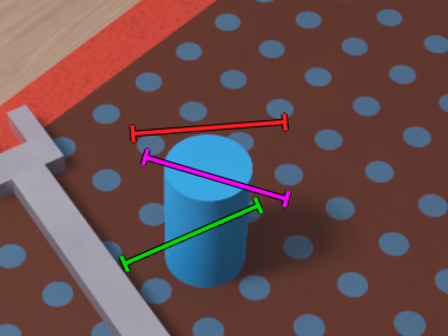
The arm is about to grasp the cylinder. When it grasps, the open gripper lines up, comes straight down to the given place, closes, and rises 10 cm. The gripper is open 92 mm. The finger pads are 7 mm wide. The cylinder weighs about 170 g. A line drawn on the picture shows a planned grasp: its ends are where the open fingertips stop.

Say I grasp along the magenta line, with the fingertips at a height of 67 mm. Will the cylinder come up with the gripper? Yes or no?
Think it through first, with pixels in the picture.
Open fingertips: (145, 157) and (286, 198)
Way in: clear.
The fingers overlap it by 20 mm from their tips.
Width at the pads: 50 mm
Once gripped, the pads press on it about 15° from head-on.
Weight: about 170 g
Center of mass: (206, 213), 10 mm horizontally from the middle of where it's gripped
The pads can hold that.
Answer: Yes
